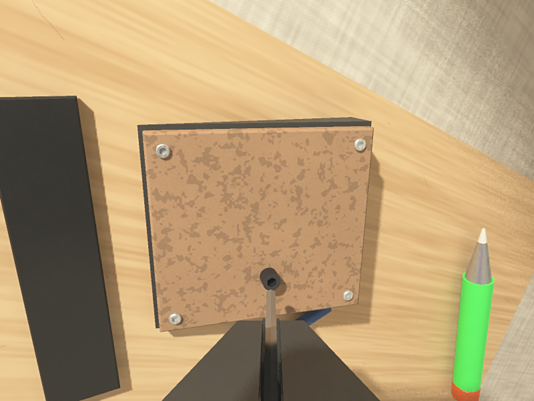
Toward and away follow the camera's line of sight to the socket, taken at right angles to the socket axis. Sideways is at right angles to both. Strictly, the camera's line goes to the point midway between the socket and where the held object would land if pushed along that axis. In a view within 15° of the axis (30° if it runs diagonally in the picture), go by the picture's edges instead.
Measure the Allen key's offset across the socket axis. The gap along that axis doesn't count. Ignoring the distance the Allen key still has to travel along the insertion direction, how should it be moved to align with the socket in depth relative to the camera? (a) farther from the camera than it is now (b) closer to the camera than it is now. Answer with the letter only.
a
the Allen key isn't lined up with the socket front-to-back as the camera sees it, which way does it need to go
back, away from the camera
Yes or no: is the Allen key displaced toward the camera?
Yes
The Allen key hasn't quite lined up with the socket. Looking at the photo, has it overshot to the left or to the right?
It has overshot to the left.
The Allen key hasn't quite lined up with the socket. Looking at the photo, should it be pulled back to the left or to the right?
It should be pulled back to the right.
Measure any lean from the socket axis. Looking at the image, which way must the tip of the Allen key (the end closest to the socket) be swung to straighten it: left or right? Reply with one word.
left
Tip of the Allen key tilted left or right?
Right
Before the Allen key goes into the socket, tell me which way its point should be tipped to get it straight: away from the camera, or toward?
Toward
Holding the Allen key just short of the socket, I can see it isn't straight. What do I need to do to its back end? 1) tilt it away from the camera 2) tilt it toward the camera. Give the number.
1
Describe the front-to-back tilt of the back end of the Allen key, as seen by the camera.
Leaning toward the camera
